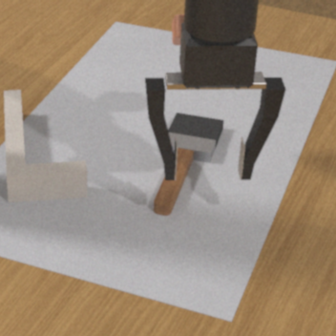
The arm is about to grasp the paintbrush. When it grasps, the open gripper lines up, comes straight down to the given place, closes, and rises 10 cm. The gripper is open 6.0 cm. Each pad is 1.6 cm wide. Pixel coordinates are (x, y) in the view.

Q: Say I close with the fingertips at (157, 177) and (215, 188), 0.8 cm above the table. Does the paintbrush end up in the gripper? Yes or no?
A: Yes
